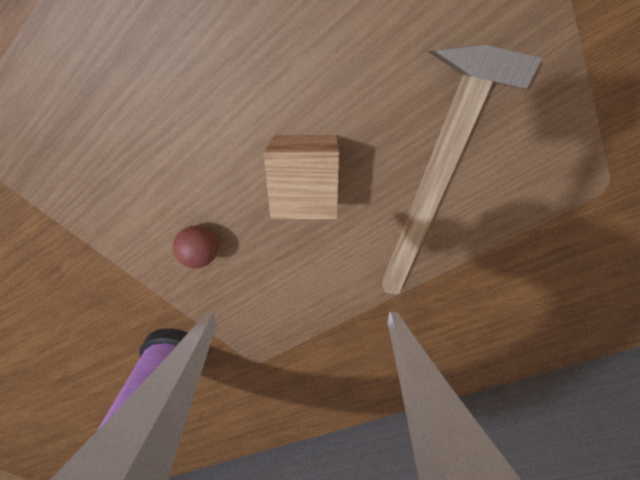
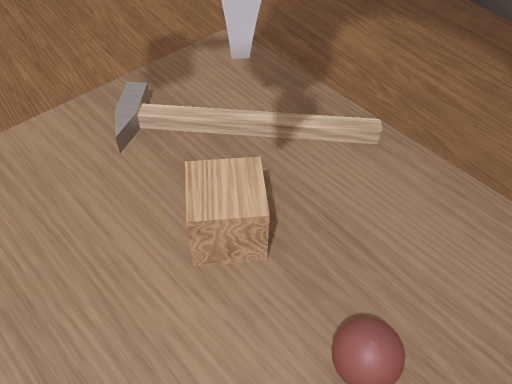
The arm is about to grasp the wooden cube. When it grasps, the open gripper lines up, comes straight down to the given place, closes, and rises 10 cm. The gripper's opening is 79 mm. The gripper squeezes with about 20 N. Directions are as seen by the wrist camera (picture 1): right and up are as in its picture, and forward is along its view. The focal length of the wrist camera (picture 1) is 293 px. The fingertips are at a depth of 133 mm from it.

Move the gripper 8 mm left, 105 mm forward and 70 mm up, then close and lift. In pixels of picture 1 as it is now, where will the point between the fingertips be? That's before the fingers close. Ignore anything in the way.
(300, 197)

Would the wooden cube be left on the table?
Yes

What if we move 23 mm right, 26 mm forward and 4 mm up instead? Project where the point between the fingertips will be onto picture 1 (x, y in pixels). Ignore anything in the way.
(346, 297)

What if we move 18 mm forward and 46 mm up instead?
(303, 218)
